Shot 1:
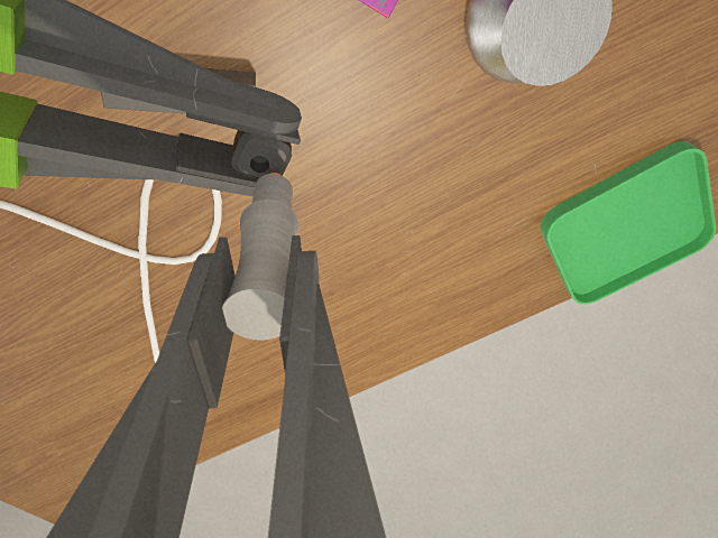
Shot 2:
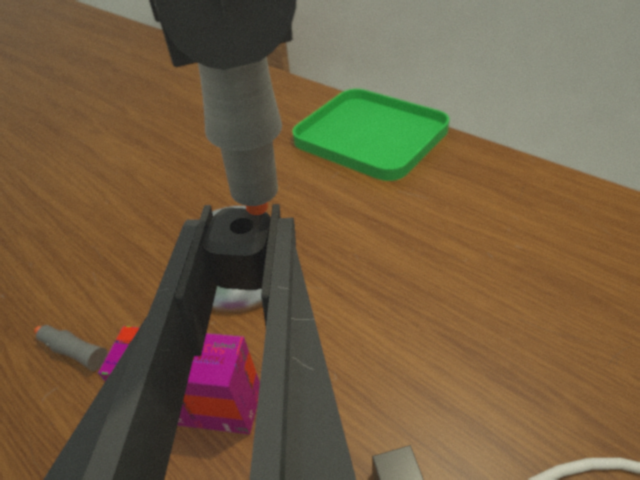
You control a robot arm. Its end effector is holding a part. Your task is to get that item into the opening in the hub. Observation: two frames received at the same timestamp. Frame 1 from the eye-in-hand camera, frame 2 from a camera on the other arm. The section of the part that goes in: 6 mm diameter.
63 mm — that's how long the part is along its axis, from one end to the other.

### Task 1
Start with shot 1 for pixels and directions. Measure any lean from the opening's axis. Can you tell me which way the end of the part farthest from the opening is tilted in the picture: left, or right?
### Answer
Left
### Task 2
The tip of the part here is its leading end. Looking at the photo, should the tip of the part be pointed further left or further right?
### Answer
It should be pointed further left.
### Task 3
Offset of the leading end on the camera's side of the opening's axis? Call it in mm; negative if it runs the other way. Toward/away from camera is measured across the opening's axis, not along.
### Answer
-5.1
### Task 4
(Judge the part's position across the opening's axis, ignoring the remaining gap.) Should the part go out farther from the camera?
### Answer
No
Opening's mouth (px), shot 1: (259, 164)
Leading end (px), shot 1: (275, 180)
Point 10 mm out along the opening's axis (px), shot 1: (259, 180)
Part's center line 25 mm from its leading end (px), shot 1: (269, 223)
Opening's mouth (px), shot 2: (241, 225)
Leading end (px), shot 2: (257, 207)
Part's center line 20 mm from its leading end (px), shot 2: (247, 147)
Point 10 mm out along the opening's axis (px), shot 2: (235, 196)
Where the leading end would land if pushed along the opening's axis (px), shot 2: (257, 209)
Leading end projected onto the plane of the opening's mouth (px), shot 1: (275, 178)
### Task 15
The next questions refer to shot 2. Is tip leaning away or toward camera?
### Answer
away
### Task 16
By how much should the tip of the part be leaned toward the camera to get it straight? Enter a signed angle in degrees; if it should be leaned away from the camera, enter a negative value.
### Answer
4°
